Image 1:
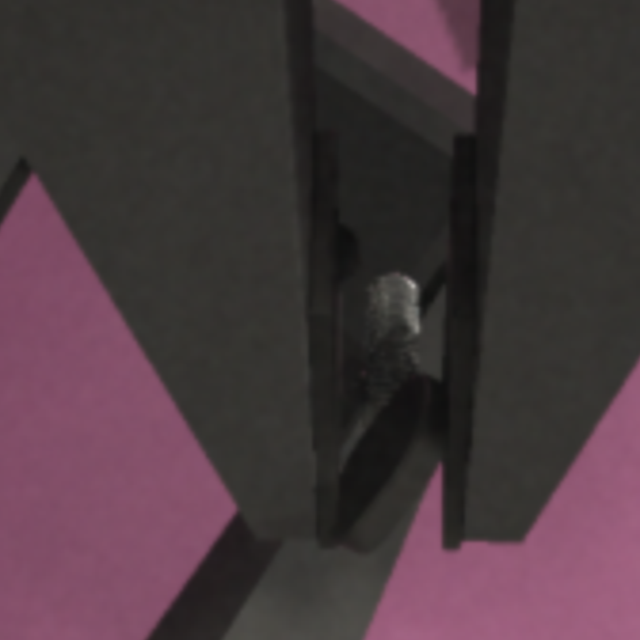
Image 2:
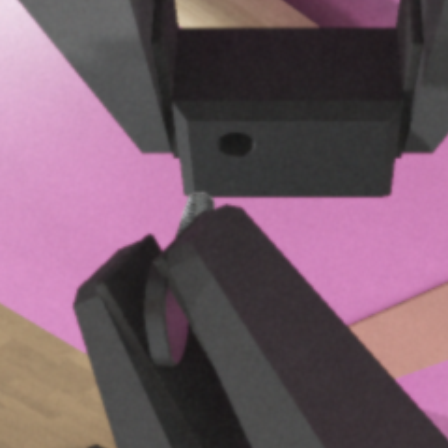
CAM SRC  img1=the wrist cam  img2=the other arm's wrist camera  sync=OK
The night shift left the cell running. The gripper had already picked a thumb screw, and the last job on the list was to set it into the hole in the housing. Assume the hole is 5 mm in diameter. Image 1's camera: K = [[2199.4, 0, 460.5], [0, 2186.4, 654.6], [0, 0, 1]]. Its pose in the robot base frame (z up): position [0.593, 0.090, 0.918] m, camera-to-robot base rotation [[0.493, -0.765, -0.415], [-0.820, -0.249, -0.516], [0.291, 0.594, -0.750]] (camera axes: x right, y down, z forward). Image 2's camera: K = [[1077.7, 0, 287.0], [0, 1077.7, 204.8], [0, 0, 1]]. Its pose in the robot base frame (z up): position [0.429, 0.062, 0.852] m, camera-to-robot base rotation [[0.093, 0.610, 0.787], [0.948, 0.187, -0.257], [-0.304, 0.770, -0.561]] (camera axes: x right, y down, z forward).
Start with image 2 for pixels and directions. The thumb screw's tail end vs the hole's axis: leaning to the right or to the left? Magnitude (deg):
9 degrees left
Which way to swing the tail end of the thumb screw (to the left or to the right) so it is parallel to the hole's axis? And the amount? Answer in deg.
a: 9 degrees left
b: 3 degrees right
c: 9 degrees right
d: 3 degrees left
c
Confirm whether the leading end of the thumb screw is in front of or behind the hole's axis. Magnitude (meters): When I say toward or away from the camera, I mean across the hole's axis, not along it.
0.003 m behind
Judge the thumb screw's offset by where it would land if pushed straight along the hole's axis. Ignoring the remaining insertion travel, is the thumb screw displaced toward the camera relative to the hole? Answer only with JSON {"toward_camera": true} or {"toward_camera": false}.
{"toward_camera": false}
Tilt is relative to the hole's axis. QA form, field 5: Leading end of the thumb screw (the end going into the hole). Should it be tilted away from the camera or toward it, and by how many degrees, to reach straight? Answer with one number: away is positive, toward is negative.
-12°
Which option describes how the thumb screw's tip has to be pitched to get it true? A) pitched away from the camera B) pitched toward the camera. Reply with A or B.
B
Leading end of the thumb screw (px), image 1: [392, 294]
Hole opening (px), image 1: [329, 252]
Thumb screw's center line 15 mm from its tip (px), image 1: [390, 414]
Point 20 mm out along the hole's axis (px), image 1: [323, 342]
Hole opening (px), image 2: [235, 145]
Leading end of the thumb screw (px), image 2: [201, 202]
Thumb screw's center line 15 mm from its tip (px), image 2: [177, 279]
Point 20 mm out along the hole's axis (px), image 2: [231, 266]
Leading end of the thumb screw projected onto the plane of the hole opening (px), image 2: [204, 155]
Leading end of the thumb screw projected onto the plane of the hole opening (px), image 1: [391, 260]
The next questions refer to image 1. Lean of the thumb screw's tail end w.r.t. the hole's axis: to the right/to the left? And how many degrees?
0 degrees
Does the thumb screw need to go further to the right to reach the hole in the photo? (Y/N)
N
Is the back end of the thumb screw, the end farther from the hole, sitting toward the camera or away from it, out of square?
Away from it
